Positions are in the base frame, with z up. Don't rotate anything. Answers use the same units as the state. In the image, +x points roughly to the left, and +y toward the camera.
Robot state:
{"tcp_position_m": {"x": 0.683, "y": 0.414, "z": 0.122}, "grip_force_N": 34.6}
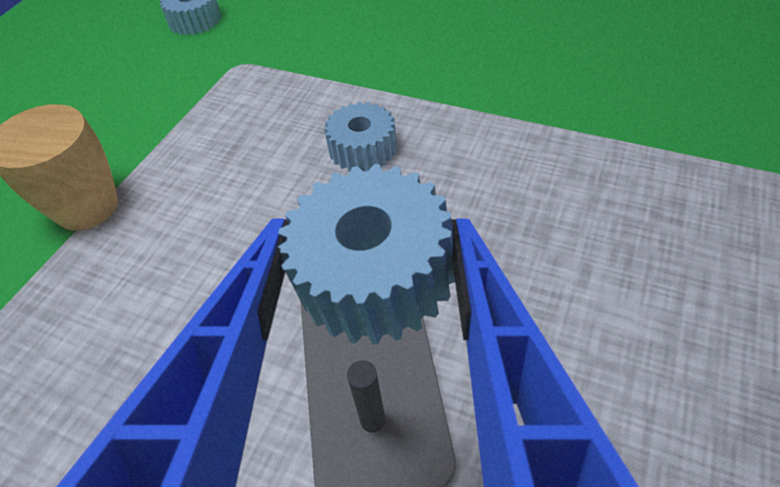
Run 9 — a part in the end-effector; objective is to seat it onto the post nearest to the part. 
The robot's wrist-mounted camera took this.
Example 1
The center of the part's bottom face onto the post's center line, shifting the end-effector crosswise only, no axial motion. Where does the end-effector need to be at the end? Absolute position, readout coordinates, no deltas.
{"x": 0.694, "y": 0.409, "z": 0.122}

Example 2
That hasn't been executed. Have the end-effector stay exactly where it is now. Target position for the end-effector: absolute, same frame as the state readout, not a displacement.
{"x": 0.683, "y": 0.414, "z": 0.122}
